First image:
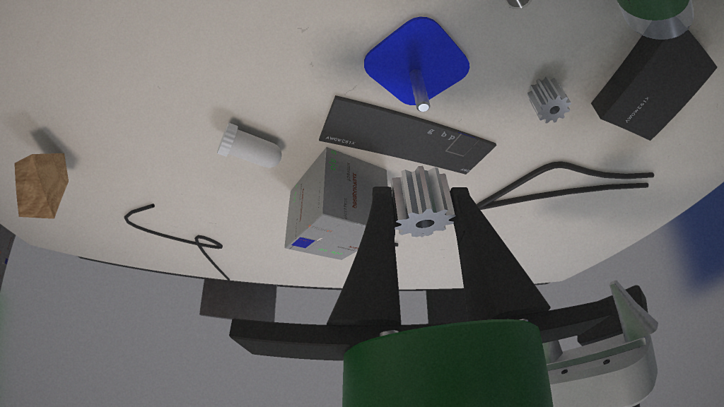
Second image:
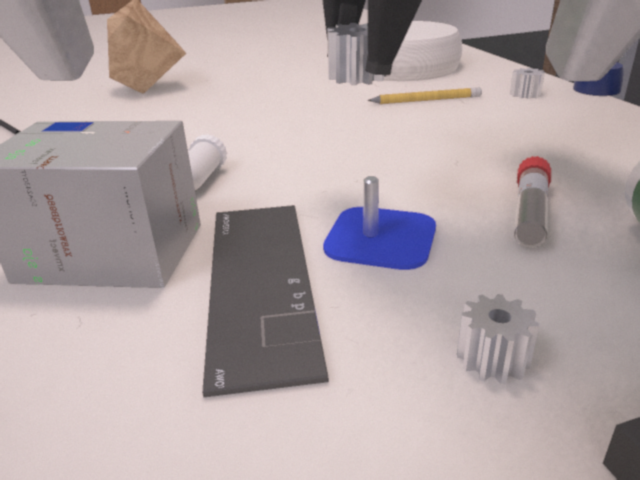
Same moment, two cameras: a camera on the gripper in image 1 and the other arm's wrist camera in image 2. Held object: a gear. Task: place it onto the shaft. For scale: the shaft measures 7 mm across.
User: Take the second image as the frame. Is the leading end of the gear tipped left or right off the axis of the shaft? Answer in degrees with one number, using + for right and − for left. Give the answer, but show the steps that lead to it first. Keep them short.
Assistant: Leading end at (356, 76)
10 mm back along its center line: (357, 51)
If it were straight, that would be at (356, 51)
The difference has a component of 0.6 px right
At about 2.51 px/mm, that's 0.6 / 2.51 = 0.2 mm
Its tail end leans asin(0.2 / 10) = 1° that way, so its leading end points left
Answer: -1
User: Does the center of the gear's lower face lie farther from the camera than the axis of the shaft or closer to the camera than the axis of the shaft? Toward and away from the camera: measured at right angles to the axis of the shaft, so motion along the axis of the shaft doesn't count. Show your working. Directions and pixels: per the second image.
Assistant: The second image: leading end at (356, 76), shaft at (371, 178)
The first image: leading end at (417, 183), shaft at (423, 107)
Let g be the gap along the axis, d the offset away from the second image's camera, and s the offset to the right in the second image
s ≈ -6.2 mm
In the second image it looks 41.5 mm out along the axis: 0.91 g + 0.42 d + 0.01 s = 41.5
In the first image it looks 29.4 mm out along the axis: 0.69 g - 0.55 d - 0.47 s = 29.4
Solving: g = 43.0 mm, d = 5.8 mm
Answer: Farther
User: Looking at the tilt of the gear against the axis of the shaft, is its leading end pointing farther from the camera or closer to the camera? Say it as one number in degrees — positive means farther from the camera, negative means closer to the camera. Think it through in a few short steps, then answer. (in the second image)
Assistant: If it were straight, the gear would be seen about 76° from end-on
It's seen about 73° from end-on
Its tail end leans 76 - 73 = 3° closer to the camera, so its leading end points farther from the camera
Answer: 3
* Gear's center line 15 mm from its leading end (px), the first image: (423, 216)
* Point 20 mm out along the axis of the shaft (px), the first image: (430, 137)
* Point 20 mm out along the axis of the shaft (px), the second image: (371, 134)
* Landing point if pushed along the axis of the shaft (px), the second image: (357, 172)
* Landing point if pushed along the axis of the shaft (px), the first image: (406, 110)
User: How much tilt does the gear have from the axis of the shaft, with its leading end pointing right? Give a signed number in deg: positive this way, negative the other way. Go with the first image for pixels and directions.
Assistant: -3
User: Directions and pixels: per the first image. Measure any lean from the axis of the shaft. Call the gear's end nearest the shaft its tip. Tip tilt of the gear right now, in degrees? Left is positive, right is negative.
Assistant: +3°
